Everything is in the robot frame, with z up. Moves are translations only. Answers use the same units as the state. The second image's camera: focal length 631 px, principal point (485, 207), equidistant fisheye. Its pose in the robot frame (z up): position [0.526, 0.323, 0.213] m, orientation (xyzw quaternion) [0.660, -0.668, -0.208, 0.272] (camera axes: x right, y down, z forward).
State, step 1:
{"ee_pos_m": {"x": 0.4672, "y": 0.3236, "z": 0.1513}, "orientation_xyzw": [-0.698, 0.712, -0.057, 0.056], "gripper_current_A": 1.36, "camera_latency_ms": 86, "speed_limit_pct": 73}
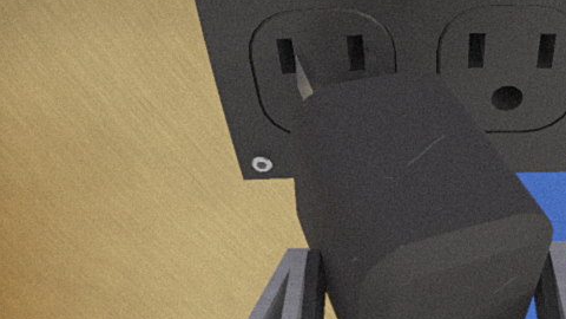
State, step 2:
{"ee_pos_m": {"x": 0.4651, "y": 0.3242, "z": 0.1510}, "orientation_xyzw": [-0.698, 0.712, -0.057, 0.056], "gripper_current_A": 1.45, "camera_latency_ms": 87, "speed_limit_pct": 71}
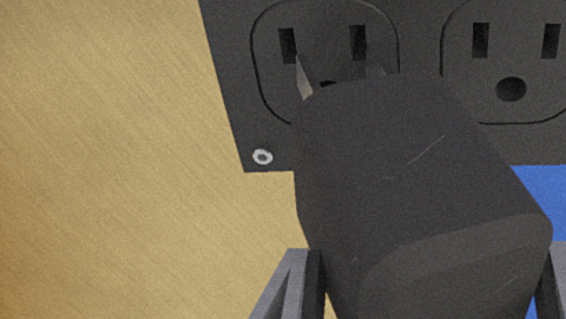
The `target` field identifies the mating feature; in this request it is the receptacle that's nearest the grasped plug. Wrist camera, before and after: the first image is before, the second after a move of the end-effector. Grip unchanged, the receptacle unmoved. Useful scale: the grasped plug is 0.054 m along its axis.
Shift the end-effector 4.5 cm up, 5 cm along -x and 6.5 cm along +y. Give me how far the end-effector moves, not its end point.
{"x": -0.0500, "y": 0.0650, "z": 0.0450}
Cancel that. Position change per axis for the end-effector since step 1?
{"x": -0.0021, "y": 0.0006, "z": -0.0003}
